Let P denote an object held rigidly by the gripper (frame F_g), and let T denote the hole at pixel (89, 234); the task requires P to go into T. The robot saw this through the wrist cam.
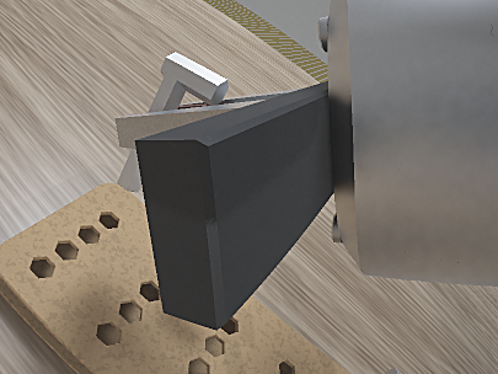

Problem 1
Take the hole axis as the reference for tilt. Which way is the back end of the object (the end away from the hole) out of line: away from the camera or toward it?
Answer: Away from the camera

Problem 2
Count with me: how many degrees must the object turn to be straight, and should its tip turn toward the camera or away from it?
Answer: 15 degrees, away from the camera.

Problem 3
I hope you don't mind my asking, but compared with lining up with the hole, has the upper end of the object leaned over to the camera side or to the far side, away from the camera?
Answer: Far side

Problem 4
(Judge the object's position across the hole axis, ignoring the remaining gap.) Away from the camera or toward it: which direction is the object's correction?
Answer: Away from the camera.

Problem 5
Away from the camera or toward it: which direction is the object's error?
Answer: Toward the camera.

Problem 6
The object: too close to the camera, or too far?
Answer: Too close

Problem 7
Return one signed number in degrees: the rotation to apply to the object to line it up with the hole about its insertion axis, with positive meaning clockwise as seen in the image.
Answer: -8

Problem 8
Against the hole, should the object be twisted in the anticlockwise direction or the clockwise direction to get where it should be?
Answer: anticlockwise

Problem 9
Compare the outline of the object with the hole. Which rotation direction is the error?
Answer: Clockwise

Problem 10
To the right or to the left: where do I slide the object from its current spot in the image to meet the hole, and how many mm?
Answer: To the left, 3.7 mm

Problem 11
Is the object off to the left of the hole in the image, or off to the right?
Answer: It's off to the right.

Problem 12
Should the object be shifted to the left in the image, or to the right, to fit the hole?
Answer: It should be shifted to the left.
